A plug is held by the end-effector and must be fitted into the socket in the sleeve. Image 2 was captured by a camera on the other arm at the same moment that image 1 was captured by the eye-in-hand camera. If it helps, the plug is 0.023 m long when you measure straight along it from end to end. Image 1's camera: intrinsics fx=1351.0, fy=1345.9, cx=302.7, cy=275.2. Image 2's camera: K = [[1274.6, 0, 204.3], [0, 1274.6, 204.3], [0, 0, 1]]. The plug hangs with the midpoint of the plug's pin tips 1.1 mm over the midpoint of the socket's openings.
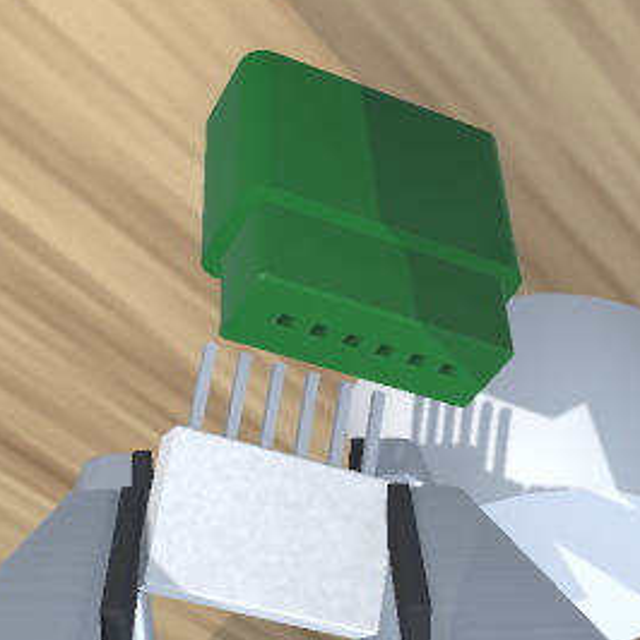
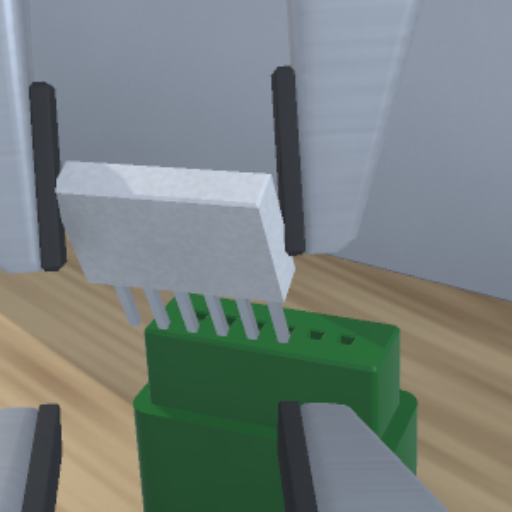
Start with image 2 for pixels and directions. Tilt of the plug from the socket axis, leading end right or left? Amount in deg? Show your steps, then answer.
Leading end at [208, 330]
20 mm back along its center line: [165, 204]
If it were straight, that would be at [197, 162]
The difference has a component of 32.2 px left
At about 9.87 px/mm, that's 32.2 / 9.87 = 3.3 mm
Its back end leans asin(3.3 / 20) = 9° that way, so its leading end points right
=> right, 9°
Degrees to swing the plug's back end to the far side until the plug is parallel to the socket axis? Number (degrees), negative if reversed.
+20
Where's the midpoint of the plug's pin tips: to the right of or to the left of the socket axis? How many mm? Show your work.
Leading end at [208, 330], socket at [270, 326]
Gap along the axis ≈ 1.1 mm
Pushed straight in, it lands at [208, 339]
Its miss has a component of 62.1 px left
Scale that way ≈ 9.02 px/mm
Offset = 62.1 / 9.02 = 6.9 mm
=> left, 6.9 mm
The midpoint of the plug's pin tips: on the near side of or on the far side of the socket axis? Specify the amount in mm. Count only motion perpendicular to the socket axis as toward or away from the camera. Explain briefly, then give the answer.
Image 2: leading end at [208, 330], socket at [270, 326]
Image 1: leading end at [296, 369], socket at [368, 347]
Let g be the gap along the axis, d the offset away from image 2's camera, and s the offset to the right in image 2
s ≈ -6.9 mm
In image 2 it looks -0.1 mm out along the axis: 0.86 g + 0.5 d + 0.01 s = -0.1
In image 1 it looks 1.6 mm out along the axis: 0.76 g - 0.64 d + 0.08 s = 1.6
Solving: g = 1.1 mm, d = -2.0 mm
=> near side, 2.0 mm
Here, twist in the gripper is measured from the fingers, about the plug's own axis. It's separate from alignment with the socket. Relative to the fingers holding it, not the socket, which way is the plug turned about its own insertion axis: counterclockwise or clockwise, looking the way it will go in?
Clockwise
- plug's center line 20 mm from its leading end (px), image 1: [261, 575]
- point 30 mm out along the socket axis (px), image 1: [390, 631]
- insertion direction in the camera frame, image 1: [-0.02, -0.73, 0.69]
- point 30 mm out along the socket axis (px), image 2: [259, 71]
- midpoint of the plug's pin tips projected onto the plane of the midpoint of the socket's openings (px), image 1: [296, 360]
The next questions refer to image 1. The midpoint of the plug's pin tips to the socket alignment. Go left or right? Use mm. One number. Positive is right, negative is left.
+7.0
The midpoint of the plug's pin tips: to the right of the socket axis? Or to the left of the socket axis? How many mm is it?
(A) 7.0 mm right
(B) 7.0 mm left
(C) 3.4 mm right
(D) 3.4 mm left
B
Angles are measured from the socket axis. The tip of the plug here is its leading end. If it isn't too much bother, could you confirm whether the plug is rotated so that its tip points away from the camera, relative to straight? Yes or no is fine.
No
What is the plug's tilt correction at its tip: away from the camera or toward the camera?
The tip needs 19° away from the camera.
